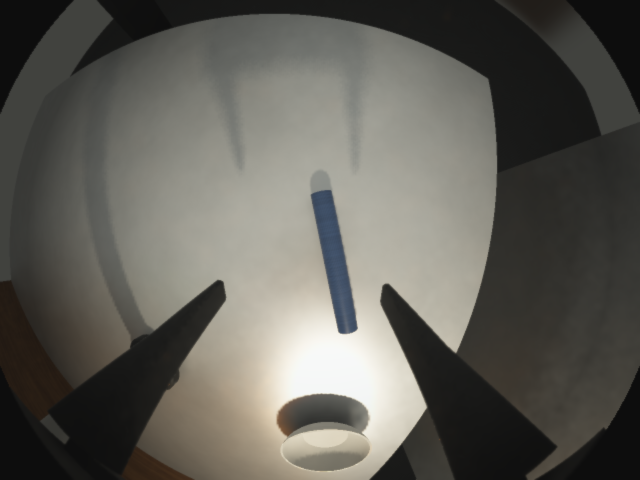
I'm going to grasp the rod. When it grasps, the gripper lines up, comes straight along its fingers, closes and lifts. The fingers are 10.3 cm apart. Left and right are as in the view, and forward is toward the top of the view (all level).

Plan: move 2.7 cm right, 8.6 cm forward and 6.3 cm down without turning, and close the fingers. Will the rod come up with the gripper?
No
